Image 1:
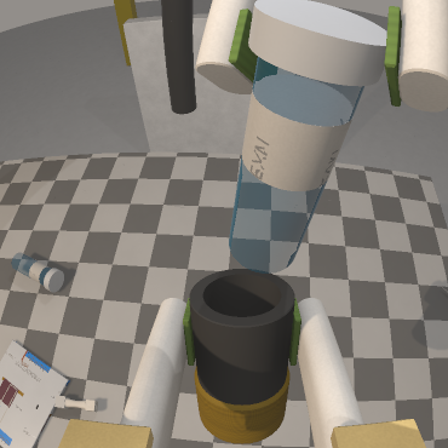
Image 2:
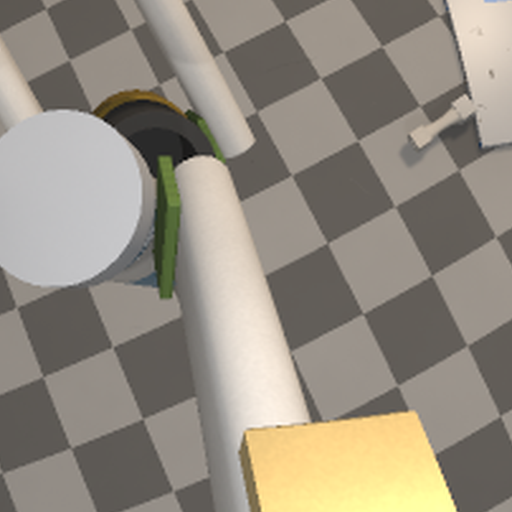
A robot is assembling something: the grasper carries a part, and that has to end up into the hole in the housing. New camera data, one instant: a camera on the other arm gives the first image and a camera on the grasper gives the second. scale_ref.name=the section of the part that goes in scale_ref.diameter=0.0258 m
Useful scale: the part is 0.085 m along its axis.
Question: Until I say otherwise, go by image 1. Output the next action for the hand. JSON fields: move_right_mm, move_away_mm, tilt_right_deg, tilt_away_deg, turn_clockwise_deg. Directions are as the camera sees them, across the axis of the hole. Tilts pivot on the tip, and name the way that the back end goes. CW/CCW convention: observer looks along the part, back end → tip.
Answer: {"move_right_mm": -7.2, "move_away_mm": -15.7, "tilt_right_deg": -8, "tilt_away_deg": 28, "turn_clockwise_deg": 0}
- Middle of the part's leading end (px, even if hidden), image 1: (262,245)
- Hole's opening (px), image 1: (242,293)
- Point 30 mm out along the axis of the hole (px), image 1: (242,212)
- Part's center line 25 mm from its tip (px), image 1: (275,199)
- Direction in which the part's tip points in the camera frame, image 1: [-0.12, 0.51, 0.85]
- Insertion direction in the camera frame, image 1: [0.00, 0.86, 0.51]
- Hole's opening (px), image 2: (155,174)
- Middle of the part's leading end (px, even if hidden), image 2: (162,242)
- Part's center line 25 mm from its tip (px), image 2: (140,233)
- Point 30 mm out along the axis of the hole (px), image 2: (169,197)
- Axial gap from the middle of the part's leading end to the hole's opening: 11.3 mm
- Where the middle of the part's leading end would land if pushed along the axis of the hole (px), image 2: (157,231)
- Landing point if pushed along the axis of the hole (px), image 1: (261,272)

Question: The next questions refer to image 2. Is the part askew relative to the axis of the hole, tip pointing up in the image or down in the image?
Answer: Down
